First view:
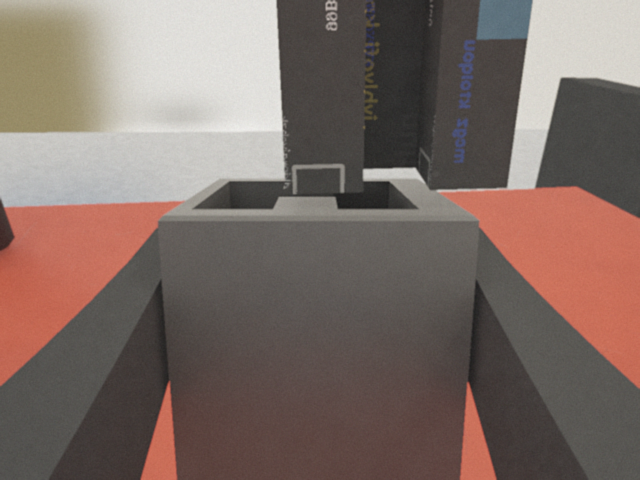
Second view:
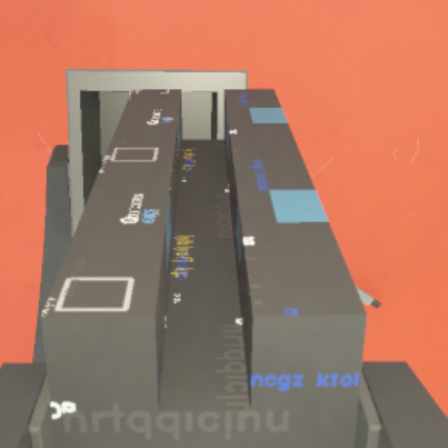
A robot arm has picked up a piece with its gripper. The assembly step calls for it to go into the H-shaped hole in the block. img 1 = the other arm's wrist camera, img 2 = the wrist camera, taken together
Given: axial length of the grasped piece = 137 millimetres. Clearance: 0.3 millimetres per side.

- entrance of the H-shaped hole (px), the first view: (307, 192)
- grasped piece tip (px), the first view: (381, 160)
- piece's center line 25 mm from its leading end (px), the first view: (386, 28)
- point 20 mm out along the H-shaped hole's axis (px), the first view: (307, 90)
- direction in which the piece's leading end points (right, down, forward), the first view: [0.02, 0.91, 0.41]
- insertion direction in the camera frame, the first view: [0.00, 0.97, 0.24]
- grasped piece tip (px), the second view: (203, 159)
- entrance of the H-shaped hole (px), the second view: (149, 161)
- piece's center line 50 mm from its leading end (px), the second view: (203, 220)
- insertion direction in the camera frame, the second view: [-0.02, -0.31, 0.95]
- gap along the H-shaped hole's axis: 6 mm
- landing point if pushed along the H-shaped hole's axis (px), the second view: (202, 158)
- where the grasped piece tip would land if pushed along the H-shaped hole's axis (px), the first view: (381, 191)

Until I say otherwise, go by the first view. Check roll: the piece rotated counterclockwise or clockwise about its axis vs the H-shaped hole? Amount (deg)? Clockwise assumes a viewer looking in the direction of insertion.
counterclockwise, 1°

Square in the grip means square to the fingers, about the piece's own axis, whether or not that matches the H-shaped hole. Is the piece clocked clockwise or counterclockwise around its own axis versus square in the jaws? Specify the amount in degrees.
0°

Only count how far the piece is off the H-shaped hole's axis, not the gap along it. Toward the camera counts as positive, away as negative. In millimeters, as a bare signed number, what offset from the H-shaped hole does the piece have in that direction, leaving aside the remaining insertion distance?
-2

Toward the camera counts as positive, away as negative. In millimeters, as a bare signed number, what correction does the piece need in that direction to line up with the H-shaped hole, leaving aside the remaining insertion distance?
2

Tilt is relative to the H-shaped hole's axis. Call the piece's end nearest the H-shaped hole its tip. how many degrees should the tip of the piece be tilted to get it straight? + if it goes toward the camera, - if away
+11°
